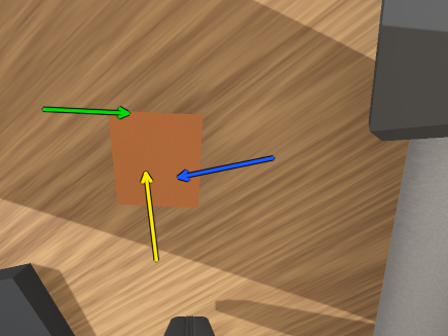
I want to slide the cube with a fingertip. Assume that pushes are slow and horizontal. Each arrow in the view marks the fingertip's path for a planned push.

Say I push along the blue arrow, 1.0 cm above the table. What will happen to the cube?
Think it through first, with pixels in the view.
The push goes from (272, 158) to (179, 177).
In the view, it goes mostly left.
The center of mass is at (161, 158).
The push's line passes below the center of mass.
Pushing left, below the center of mass, turns it clockwise.
Answer: It slides, and turns clockwise by about 25° (seen from above).
